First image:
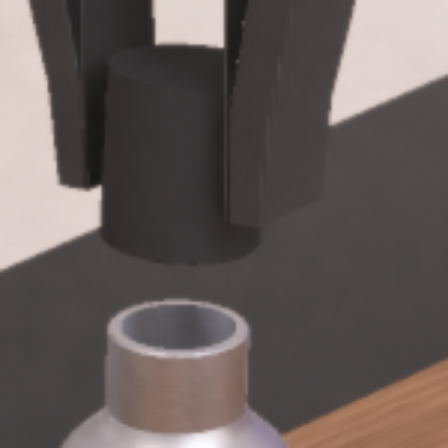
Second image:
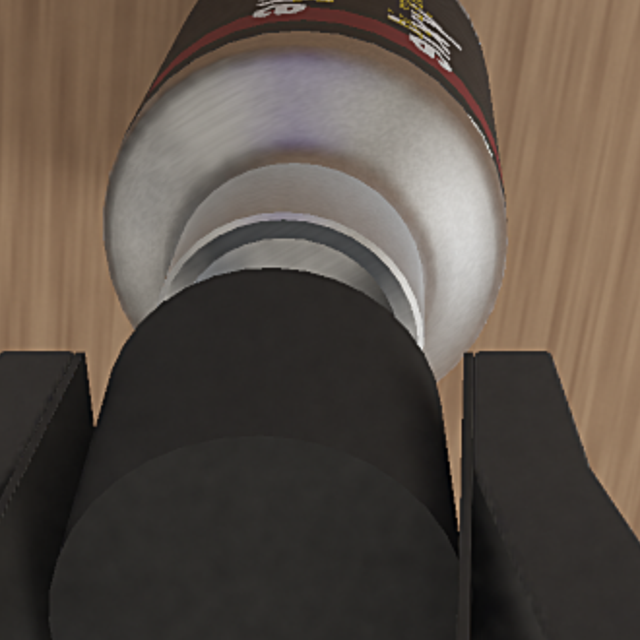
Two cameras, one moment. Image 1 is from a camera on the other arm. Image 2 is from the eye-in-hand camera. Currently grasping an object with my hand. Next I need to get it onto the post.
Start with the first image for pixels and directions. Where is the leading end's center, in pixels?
(180, 234)
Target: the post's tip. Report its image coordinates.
(178, 326)
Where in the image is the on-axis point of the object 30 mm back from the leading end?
(191, 73)
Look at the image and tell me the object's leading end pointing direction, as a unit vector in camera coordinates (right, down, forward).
[-0.09, 0.96, 0.28]
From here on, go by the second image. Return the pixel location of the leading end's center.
(274, 425)
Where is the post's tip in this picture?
(288, 343)
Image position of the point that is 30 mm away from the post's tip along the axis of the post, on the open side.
(262, 496)
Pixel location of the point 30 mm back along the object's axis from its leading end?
(261, 613)
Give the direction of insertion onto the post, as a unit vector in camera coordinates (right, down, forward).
[-0.01, -0.49, 0.87]
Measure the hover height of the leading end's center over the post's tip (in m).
0.0174 m
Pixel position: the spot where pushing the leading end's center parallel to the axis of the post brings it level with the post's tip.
(288, 343)
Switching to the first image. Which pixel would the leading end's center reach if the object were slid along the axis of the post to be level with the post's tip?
(178, 326)
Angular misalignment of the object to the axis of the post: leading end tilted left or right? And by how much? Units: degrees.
Left, 3°
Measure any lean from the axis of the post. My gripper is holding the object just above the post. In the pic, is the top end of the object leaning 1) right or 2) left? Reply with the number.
1
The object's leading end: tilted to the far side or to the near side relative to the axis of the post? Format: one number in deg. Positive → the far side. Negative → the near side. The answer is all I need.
1
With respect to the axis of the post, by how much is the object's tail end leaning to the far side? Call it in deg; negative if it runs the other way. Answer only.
-1
